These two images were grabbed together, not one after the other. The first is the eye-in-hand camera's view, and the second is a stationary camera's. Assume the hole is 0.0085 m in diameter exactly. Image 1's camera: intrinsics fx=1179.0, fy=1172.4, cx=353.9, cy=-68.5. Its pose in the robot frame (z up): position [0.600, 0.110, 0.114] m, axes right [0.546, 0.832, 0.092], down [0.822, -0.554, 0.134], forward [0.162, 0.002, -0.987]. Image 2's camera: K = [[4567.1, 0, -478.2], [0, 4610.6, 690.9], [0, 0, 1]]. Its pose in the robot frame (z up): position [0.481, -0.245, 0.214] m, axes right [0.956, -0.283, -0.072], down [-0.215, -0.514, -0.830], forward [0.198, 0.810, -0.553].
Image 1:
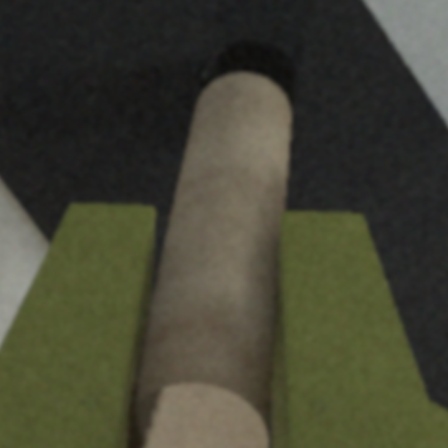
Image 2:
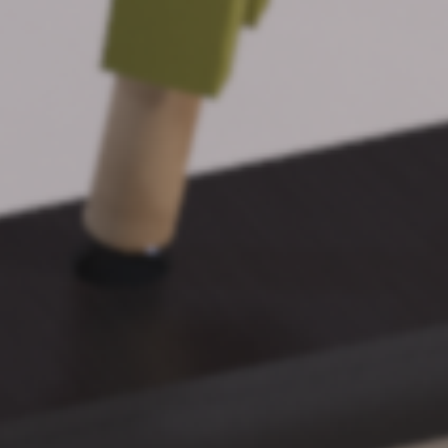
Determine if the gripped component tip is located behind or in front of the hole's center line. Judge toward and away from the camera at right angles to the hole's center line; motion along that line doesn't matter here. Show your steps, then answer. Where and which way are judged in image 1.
Image 1: leading end at (243, 116), hole at (247, 93)
Image 2: leading end at (128, 223), hole at (120, 262)
Let g be the gap along the axis, d the offset away from image 1's camera, and s the offset to the right in image 1
s ≈ -0.3 mm
In image 1 it looks 1.9 mm out along the axis: 0.27 g + 0.96 d + 0.01 s = 1.9
In image 2 it looks 3.4 mm out along the axis: 0.88 g - 0.09 d + 0.47 s = 3.4
Solving: g = 4.1 mm, d = 0.8 mm
=> Behind

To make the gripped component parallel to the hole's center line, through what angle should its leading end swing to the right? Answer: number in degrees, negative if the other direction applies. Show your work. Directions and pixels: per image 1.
Leading end at (243, 116)
30 mm back along its center line: (207, 352)
If it were straight, that would be at (242, 261)
The difference has a component of 35.2 px to the left
At about 16.84 px/mm, that's 35.2 / 16.84 = 2.1 mm
Its back end leans asin(2.1 / 30) = 4° that way, so its leading end points to the right
=> -4

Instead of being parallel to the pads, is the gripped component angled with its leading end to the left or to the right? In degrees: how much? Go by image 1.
Right, 3 degrees

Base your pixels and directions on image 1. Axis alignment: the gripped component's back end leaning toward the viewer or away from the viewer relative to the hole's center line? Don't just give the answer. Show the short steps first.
If it were straight, the gripped component would be seen about 17° from end-on
It's seen about 29° from end-on
Its back end leans 29 - 17 = 12° away from the viewer, so its leading end points toward the viewer
=> Away

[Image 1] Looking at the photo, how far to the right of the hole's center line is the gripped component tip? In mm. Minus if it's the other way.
-0.3
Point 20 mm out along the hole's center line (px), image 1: (247, 169)
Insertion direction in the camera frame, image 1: [-0.09, -0.13, 0.99]
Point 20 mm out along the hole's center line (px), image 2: (120, 61)
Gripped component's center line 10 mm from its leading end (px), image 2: (149, 130)
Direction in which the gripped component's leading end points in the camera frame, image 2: [-0.10, 0.75, 0.65]
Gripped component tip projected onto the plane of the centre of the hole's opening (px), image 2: (128, 265)
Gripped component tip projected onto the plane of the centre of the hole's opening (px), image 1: (243, 102)

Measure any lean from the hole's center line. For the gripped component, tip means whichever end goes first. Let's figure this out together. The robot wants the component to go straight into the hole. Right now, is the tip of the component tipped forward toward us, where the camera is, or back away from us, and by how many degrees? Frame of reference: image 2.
Back away from us, 6 degrees.

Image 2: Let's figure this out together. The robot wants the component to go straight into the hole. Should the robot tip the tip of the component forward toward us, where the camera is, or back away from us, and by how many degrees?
Forward toward us, 6 degrees.
